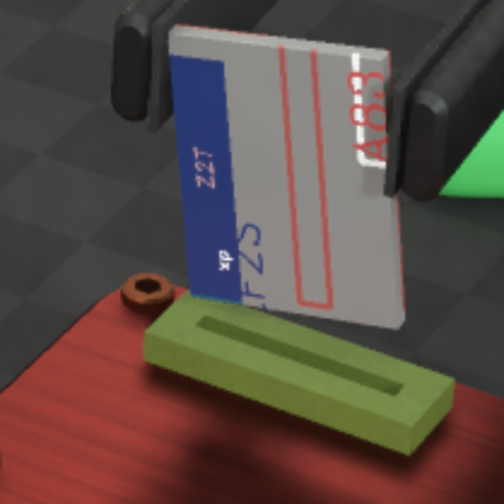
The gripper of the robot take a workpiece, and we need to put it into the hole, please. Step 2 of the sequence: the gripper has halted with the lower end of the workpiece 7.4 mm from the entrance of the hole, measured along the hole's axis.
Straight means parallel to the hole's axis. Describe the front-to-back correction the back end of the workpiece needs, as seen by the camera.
Leaning toward the camera
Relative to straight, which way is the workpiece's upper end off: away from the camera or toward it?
Its upper end is off away from the camera.
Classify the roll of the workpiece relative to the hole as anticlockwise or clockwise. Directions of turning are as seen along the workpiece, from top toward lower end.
anticlockwise
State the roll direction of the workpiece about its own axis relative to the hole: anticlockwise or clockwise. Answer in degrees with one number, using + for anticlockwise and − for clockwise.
4
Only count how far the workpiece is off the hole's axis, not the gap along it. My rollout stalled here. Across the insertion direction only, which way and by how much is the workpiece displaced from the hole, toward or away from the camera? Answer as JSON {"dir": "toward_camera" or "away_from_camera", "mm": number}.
{"dir": "toward_camera", "mm": 2.2}
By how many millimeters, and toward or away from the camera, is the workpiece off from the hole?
2.2 mm toward the camera.
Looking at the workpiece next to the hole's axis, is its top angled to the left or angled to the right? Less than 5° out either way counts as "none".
left
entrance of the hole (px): [298, 355]
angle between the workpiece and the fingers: 90°
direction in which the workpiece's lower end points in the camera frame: [0.10, 0.88, 0.45]
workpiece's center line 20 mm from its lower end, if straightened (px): [309, 150]
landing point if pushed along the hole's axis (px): [292, 366]
